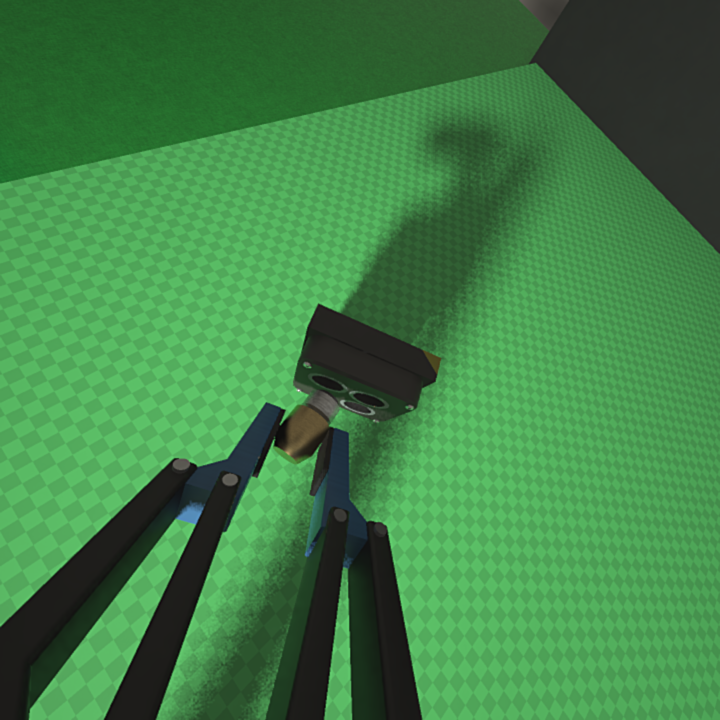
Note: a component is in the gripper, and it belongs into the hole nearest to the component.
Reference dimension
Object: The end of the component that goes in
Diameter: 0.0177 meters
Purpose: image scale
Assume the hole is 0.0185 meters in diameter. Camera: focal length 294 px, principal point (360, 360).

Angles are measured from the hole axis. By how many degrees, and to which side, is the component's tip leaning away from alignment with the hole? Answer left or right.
14 degrees, right

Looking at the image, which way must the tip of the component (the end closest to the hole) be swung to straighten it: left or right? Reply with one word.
left

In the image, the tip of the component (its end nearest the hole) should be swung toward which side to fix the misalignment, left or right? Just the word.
left

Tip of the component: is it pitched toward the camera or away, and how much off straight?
Away, 10°

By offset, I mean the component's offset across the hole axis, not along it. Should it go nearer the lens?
No

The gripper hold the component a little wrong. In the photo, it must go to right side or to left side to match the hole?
Left side

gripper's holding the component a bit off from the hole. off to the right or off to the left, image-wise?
to the right

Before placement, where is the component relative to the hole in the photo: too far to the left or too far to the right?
It's too far to the right.
